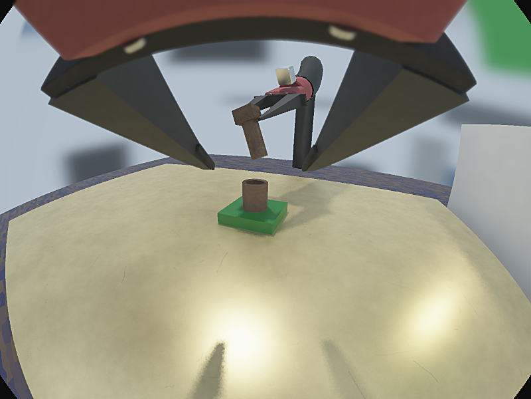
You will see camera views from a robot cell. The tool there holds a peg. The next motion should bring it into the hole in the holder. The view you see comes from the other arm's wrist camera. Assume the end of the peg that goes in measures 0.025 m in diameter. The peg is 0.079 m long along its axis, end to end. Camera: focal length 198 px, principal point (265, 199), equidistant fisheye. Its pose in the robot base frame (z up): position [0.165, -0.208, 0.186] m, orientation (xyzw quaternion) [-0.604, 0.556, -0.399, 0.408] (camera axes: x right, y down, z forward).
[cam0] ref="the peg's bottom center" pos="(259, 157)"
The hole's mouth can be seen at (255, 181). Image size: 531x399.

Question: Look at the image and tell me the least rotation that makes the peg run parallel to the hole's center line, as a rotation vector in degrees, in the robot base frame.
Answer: [18, -9, 0]
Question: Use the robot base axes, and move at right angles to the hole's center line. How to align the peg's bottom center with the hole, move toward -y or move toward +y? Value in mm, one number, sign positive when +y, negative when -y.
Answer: 6.2
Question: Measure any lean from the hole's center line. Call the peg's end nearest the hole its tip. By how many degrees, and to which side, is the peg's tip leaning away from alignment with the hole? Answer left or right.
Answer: 17 degrees, right
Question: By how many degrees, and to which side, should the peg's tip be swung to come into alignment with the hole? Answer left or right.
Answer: 17 degrees, left
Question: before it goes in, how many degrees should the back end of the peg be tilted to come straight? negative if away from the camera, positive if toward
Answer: +11°
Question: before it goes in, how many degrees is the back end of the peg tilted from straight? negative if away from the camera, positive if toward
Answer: -11°
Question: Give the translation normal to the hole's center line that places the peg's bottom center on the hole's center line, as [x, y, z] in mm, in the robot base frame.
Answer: [-1.1, 6.2, 0.0]
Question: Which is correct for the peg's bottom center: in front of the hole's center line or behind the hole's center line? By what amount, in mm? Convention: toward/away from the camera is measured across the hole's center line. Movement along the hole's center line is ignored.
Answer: Hard to tell from this view: somewhere between 20.0 mm in front and 4.0 mm behind. A closer look or another angle would help.
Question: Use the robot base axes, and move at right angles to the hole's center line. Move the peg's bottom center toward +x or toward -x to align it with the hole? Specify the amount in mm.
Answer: Unclear from this view: probably between 16.0 mm -x and 6.0 mm +x. I'd look again from closer, or from another side.
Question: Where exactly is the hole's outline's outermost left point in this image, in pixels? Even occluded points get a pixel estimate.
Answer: (245, 181)
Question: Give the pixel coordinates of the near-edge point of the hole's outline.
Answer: (255, 184)
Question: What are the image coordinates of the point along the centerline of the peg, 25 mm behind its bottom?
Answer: (255, 141)
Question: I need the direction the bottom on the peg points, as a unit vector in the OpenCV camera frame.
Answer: [0.27, 0.95, 0.17]
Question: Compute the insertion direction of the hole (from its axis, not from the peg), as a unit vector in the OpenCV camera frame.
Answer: [-0.03, 0.94, 0.35]
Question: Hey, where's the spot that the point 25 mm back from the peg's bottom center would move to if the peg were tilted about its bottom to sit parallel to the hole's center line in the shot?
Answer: (260, 140)
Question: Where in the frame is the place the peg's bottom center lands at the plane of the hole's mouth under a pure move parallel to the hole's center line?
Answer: (259, 181)
